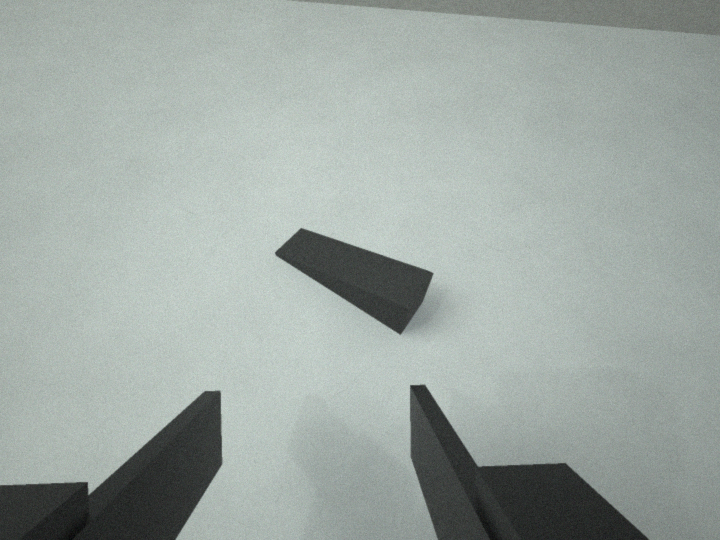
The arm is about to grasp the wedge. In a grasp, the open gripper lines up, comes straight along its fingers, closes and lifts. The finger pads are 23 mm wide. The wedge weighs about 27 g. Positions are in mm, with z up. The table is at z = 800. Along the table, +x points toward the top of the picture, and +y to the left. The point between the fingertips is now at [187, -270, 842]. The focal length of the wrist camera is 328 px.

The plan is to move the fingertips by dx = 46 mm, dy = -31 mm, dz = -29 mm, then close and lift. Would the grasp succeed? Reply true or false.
false

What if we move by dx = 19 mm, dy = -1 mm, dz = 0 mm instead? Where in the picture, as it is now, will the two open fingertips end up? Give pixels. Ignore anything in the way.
[237, 365] and [406, 361]

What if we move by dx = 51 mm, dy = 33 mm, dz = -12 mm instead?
[180, 298] and [317, 295]

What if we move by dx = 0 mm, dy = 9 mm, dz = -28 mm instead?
[224, 437] and [376, 432]
